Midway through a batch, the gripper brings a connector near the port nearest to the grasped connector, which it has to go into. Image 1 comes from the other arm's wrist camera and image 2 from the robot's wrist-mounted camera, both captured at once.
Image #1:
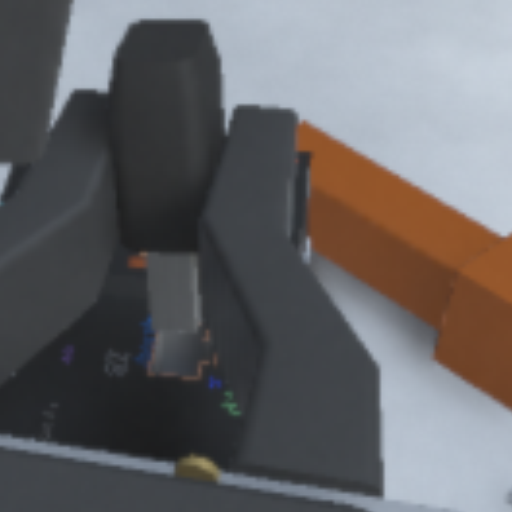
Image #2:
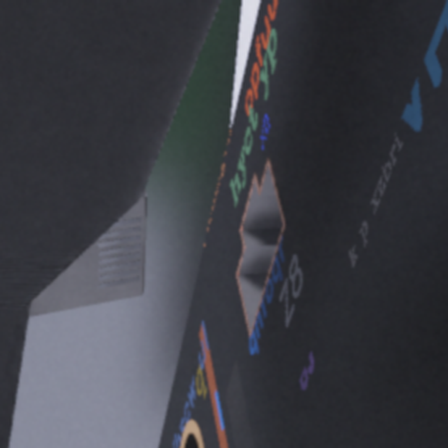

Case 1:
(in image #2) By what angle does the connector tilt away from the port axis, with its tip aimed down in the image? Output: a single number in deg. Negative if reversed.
-8

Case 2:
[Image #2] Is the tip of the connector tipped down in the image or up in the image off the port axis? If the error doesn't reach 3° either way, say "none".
Up

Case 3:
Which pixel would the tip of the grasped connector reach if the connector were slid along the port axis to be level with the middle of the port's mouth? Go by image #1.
(182, 363)

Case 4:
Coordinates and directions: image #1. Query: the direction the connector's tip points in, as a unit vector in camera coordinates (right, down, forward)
[0.15, 0.84, 0.52]

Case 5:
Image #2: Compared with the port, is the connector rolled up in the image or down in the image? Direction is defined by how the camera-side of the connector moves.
Down

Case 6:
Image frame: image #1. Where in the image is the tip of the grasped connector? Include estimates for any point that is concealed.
(182, 311)

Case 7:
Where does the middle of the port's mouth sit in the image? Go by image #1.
(178, 348)

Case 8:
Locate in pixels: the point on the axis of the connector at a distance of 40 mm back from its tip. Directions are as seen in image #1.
(163, 70)

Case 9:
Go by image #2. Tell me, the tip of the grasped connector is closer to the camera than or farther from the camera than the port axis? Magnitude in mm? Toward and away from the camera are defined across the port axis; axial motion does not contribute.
Closer, 1.5 mm

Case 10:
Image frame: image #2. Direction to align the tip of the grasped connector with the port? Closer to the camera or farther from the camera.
Farther

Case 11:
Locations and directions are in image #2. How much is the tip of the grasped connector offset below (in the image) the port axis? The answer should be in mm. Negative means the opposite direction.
-3.2

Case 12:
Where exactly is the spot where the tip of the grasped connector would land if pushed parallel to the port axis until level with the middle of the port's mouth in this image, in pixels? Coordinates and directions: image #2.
(266, 211)

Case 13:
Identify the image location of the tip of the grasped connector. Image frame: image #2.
(139, 219)

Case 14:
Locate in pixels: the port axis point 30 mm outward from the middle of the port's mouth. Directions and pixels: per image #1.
(177, 194)

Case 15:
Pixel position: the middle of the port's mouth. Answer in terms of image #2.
(259, 251)
